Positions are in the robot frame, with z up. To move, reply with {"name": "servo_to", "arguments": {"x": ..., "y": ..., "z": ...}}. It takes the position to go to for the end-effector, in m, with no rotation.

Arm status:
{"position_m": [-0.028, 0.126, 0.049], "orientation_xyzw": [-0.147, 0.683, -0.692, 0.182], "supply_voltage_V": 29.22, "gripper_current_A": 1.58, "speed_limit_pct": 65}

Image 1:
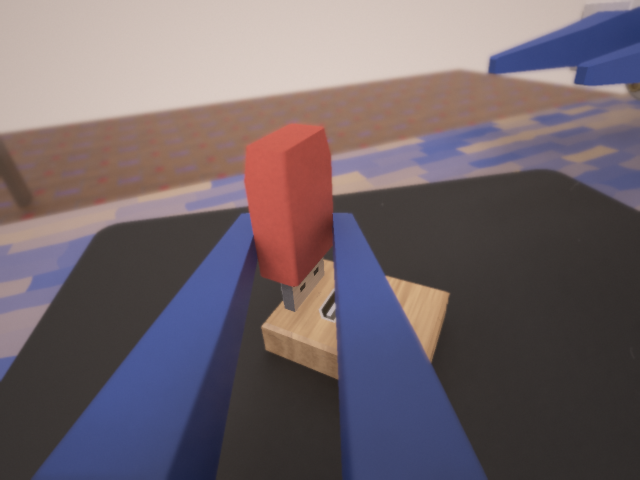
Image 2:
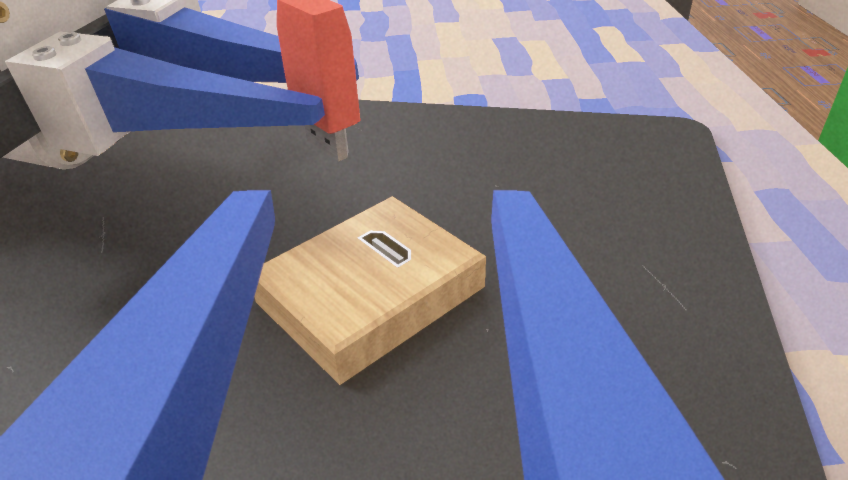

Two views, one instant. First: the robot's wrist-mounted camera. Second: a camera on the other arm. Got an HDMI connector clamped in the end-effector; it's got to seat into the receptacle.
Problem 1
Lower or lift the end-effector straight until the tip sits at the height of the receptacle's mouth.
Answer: {"name": "servo_to", "arguments": {"x": -0.028, "y": 0.126, "z": 0.028}}
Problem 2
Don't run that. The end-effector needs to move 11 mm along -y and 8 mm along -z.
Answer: {"name": "servo_to", "arguments": {"x": -0.028, "y": 0.115, "z": 0.041}}
